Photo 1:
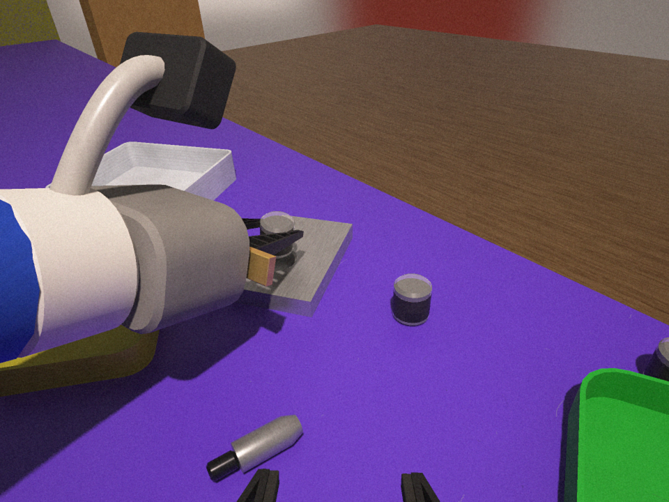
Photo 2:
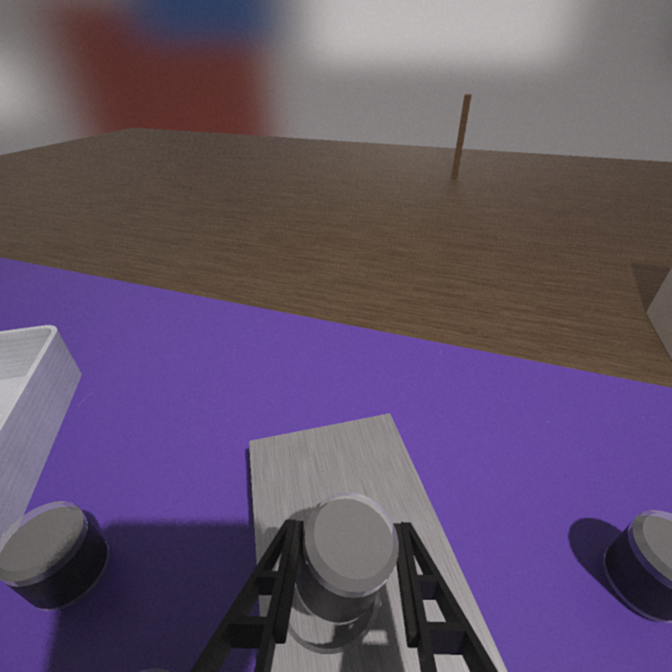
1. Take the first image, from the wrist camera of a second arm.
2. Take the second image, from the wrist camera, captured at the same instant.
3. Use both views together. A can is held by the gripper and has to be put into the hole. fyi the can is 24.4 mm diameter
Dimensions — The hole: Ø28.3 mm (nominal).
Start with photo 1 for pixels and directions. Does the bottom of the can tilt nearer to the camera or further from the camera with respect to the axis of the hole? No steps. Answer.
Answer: Further
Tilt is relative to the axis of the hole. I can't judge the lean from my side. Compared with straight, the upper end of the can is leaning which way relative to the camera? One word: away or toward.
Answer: toward
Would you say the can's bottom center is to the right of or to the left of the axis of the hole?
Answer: Right
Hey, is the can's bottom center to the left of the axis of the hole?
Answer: No
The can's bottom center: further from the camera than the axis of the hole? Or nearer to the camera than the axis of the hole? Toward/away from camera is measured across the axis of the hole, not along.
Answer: Nearer
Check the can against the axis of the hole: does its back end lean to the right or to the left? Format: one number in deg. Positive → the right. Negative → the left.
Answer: 8
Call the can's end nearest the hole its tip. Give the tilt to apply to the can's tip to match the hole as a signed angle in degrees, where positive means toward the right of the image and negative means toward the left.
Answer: +8°
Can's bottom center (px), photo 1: (276, 249)
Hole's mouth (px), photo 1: (276, 258)
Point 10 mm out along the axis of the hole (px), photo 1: (274, 247)
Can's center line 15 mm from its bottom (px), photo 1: (277, 233)
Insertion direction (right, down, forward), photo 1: [0.04, 0.82, 0.57]
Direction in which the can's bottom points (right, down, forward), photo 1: [-0.12, 0.75, 0.65]
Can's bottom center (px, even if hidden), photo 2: (334, 576)
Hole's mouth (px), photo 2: (329, 589)
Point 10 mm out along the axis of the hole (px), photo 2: (329, 576)
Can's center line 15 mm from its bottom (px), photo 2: (344, 554)
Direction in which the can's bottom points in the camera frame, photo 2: [-0.19, 0.78, 0.59]
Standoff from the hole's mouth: 9.4 mm
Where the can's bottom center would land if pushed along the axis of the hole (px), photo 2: (335, 589)
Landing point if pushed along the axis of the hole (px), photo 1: (277, 259)
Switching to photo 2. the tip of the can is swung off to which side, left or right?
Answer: left
